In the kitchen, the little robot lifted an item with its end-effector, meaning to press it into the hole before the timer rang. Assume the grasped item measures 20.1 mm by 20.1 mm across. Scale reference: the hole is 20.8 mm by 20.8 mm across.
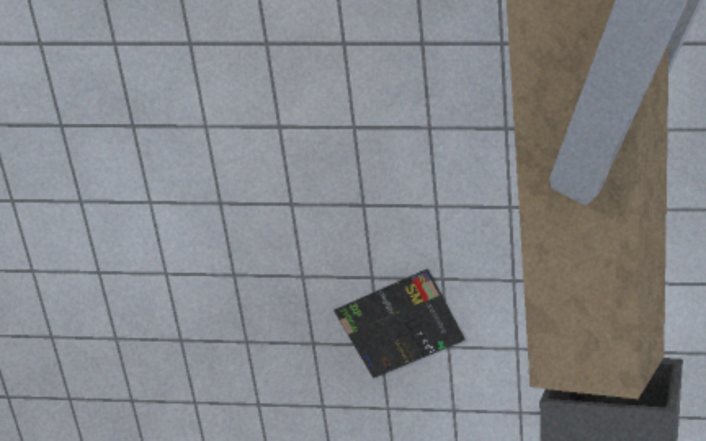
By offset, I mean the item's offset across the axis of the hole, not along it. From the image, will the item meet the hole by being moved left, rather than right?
No
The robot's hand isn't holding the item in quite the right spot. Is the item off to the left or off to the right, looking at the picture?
It's off to the left.
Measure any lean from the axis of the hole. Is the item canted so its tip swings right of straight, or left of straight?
Right
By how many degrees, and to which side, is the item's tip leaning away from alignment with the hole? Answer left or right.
2 degrees, right
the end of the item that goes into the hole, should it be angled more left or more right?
left
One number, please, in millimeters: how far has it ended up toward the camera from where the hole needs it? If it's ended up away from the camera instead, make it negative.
+2.1 mm
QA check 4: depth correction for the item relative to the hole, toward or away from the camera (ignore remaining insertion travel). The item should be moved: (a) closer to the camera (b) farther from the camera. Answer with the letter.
b
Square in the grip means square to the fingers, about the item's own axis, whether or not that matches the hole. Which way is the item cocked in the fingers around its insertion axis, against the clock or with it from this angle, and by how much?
With the clock, 6°
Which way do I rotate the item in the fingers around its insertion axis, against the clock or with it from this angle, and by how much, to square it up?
Against the clock, 6°
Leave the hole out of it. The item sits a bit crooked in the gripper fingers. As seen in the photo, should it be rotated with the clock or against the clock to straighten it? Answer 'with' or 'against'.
against
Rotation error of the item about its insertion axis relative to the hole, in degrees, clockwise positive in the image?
+9
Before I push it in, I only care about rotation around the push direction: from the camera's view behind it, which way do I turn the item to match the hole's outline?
Counterclockwise
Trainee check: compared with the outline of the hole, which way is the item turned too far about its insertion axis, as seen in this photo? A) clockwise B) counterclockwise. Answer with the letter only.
A
